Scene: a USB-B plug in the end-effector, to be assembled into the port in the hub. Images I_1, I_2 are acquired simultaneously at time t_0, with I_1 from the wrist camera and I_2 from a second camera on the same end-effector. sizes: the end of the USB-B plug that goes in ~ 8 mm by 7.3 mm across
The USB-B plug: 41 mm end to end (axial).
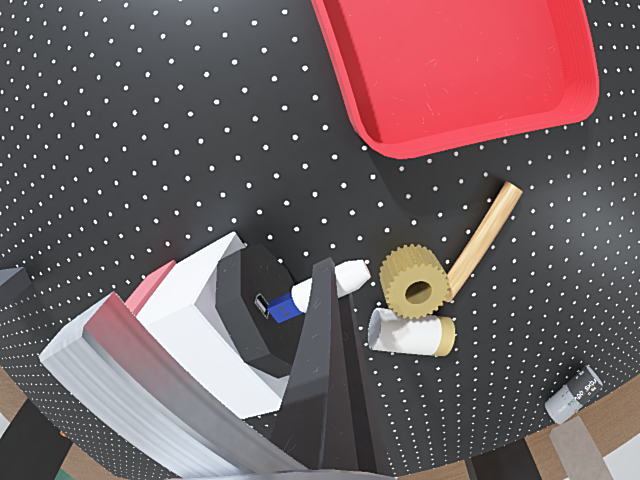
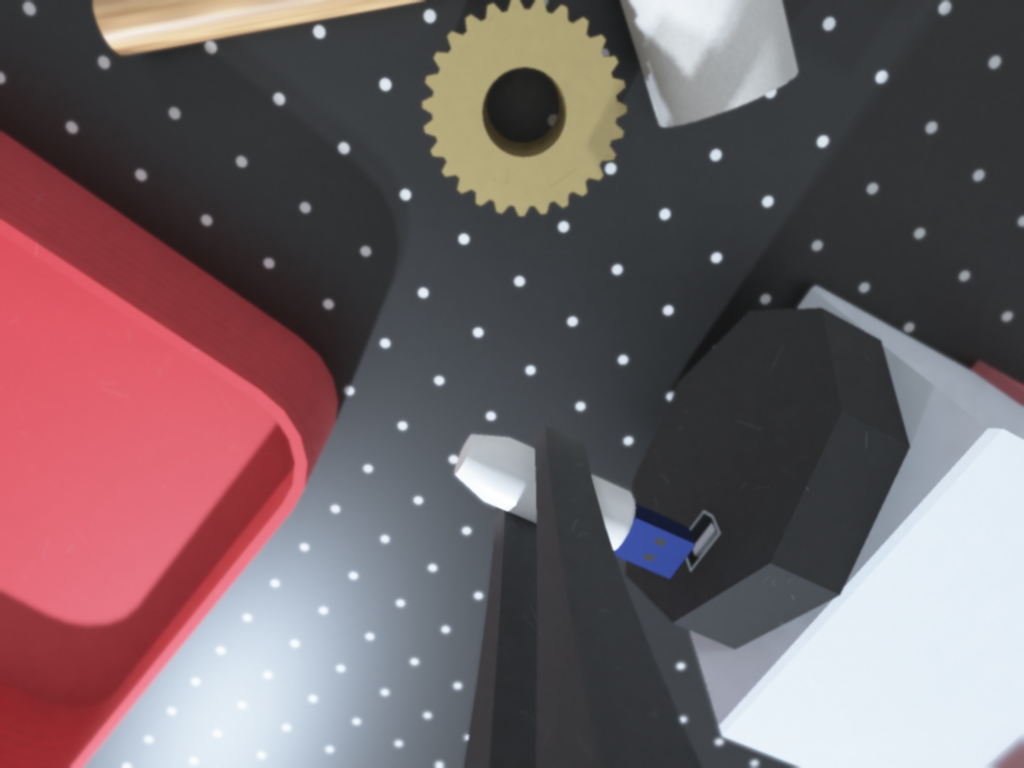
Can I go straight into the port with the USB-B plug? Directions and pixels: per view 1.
Not yet. Move the USB-B plug 4 mm up in the image and 7 mm away from the camera. Then guide it straight in.
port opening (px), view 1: (262, 304)
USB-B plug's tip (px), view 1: (273, 311)
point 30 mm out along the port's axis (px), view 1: (324, 277)
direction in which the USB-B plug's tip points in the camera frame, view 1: [-0.87, 0.44, 0.21]
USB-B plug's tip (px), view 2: (679, 548)
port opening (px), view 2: (699, 537)
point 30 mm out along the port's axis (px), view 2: (557, 472)
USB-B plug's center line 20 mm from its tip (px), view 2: (577, 504)
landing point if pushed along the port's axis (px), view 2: (711, 563)
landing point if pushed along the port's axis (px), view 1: (260, 316)
